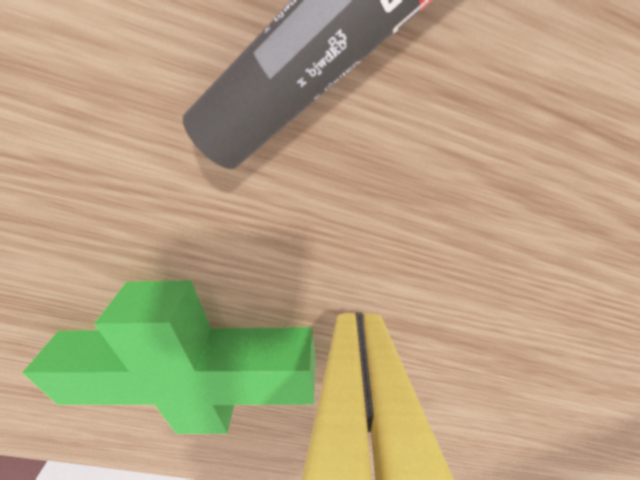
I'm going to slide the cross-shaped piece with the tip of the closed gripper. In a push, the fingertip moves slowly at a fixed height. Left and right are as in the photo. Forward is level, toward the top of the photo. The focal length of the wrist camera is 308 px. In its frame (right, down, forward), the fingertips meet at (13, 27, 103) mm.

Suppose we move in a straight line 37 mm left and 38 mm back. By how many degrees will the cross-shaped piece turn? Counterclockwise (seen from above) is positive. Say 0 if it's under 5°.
-25
